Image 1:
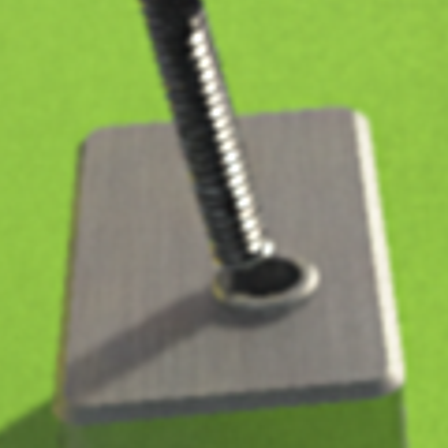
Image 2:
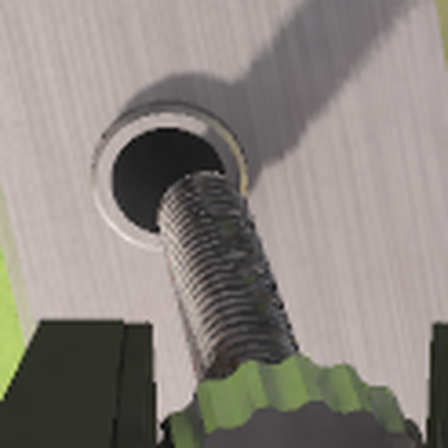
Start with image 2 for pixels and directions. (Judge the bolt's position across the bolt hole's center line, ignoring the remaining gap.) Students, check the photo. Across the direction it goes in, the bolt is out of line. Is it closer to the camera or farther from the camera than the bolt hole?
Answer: Farther
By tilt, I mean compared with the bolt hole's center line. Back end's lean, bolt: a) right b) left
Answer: a
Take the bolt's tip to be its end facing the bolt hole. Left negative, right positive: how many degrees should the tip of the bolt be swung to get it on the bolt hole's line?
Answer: 8°
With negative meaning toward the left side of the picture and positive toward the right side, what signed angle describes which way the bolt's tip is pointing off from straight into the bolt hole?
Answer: -8°
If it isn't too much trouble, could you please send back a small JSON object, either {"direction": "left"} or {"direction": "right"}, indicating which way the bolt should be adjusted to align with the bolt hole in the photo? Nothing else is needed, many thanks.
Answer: {"direction": "left"}
